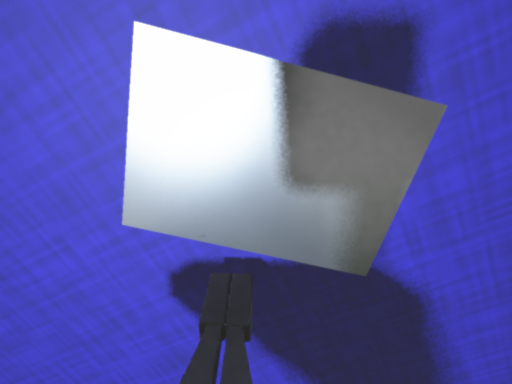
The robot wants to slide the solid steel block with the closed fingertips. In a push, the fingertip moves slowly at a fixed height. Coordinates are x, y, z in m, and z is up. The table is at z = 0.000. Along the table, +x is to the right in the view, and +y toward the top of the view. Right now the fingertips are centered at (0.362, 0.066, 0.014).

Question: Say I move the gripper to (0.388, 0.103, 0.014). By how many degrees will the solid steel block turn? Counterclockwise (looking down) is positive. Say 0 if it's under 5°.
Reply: 18

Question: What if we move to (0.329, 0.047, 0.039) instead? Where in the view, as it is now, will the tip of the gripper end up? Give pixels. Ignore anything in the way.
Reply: (137, 369)
